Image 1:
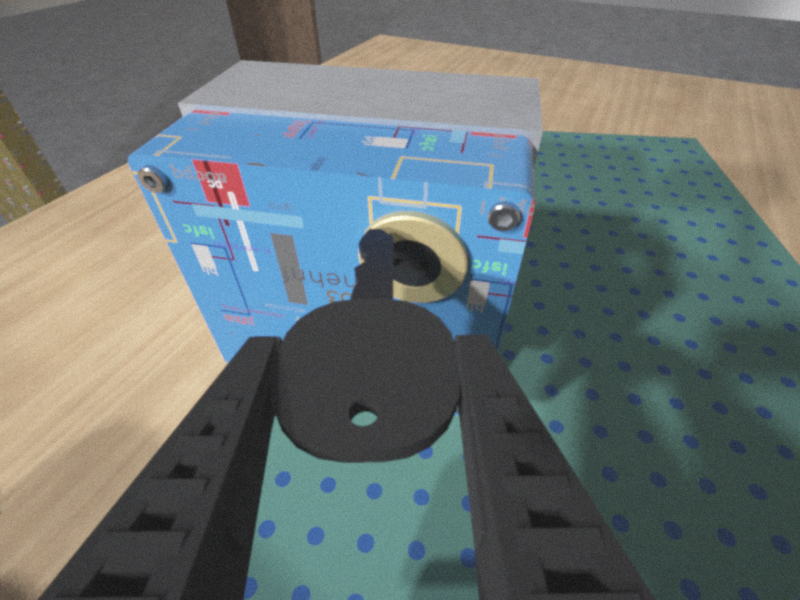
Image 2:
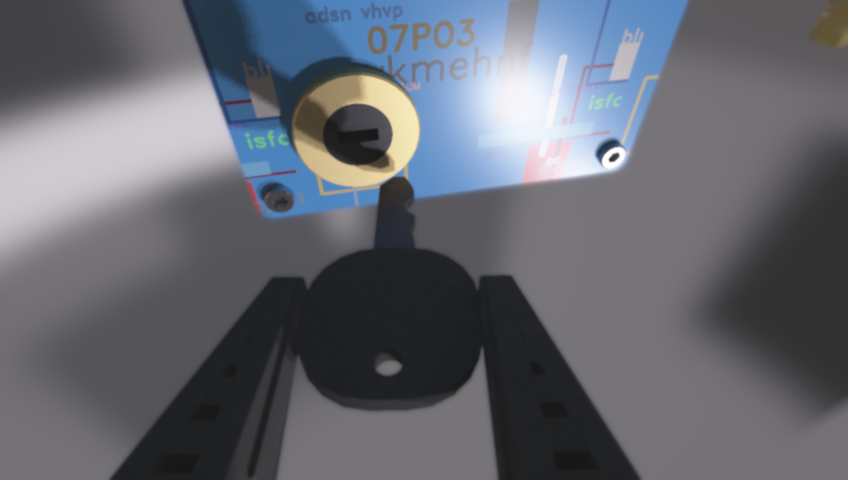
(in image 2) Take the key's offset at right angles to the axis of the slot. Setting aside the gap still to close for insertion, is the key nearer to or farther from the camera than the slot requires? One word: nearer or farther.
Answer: farther

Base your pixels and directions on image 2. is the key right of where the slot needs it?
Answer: yes

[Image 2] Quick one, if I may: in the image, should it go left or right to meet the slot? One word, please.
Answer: left

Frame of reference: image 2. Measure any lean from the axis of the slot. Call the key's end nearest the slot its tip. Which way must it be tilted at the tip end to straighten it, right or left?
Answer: left

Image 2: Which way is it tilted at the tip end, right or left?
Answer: right

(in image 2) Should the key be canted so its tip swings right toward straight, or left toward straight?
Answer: Left
